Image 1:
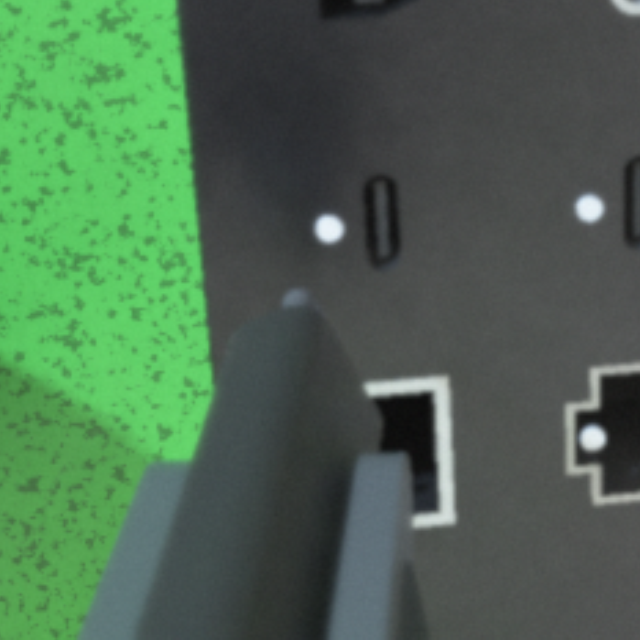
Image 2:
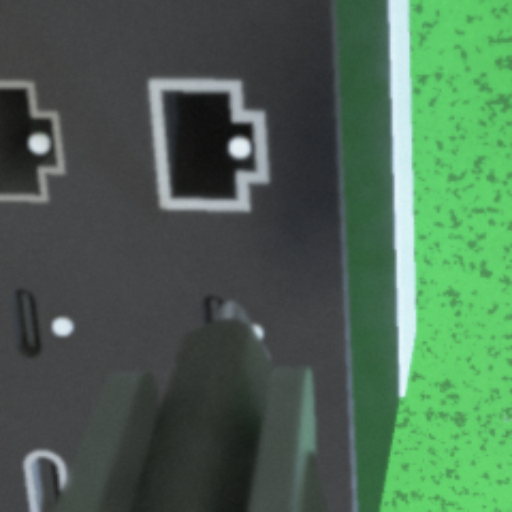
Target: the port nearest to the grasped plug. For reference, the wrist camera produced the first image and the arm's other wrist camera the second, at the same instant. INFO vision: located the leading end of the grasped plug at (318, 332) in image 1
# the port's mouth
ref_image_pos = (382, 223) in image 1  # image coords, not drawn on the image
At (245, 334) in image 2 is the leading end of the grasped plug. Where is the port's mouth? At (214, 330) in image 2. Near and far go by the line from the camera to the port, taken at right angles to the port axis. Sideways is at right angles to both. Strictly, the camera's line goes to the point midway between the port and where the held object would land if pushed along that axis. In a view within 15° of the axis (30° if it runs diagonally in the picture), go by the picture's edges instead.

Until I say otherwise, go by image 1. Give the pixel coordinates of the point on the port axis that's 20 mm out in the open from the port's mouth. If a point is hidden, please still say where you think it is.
(393, 350)

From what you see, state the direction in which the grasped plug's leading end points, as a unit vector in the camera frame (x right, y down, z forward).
[-0.02, -0.31, 0.95]

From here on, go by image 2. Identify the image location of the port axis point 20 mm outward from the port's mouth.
(161, 449)

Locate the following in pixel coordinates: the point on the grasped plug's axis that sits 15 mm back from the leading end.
(226, 428)

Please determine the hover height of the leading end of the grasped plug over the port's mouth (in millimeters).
8

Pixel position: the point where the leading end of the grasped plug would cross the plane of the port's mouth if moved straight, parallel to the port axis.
(262, 292)

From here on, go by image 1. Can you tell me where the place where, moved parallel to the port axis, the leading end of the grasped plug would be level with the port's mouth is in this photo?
(317, 283)

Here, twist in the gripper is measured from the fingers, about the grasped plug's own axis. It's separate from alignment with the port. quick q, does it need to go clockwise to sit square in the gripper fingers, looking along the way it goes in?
yes

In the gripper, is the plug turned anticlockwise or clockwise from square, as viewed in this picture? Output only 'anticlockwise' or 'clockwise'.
anticlockwise

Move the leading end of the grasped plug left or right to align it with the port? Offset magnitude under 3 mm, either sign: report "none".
Right

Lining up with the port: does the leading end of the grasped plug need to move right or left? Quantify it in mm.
5 mm right

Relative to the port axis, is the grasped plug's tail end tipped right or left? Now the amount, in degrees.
7° left

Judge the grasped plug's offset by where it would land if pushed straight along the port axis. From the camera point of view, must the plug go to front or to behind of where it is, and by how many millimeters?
To front, 5 mm

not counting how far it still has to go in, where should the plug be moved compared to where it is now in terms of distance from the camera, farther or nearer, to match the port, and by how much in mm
nearer, 5 mm

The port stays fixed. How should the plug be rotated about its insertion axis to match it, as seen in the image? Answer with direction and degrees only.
clockwise 23 degrees

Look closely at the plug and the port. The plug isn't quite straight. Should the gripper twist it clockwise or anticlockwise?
clockwise
